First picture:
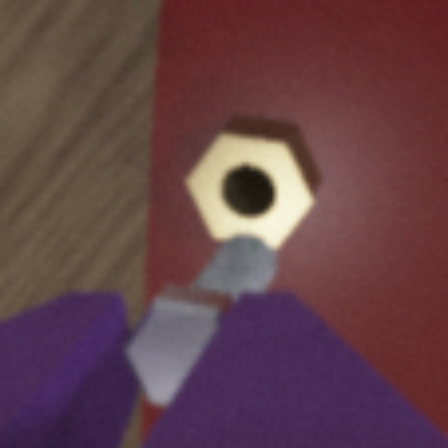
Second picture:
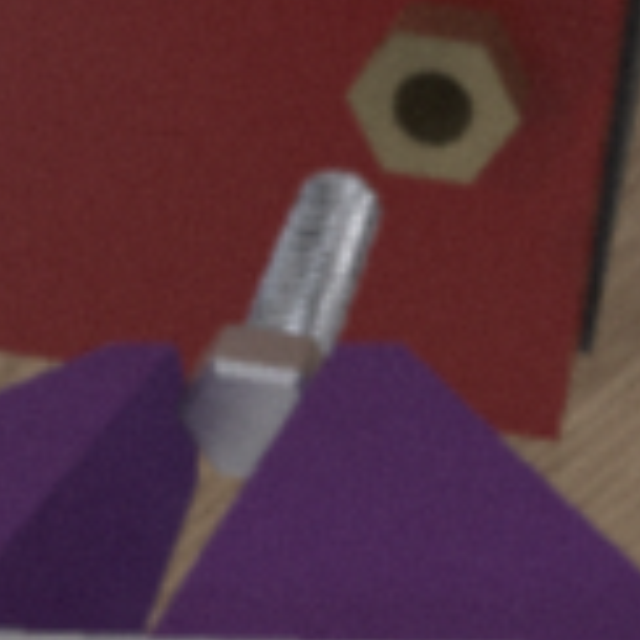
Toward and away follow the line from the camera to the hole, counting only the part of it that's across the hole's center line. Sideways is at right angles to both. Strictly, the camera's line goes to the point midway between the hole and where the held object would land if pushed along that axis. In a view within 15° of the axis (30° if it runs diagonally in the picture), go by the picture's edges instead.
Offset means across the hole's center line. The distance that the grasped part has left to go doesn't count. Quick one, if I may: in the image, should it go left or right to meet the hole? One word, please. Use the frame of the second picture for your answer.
right

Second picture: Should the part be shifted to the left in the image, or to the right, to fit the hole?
It should be shifted to the right.

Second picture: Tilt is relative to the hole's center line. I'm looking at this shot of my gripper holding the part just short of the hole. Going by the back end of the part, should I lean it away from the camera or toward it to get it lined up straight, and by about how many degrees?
Toward the camera, 5.9°

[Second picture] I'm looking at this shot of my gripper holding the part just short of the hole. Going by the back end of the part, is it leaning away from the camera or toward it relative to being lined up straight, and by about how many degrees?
Away from the camera, 5.9°
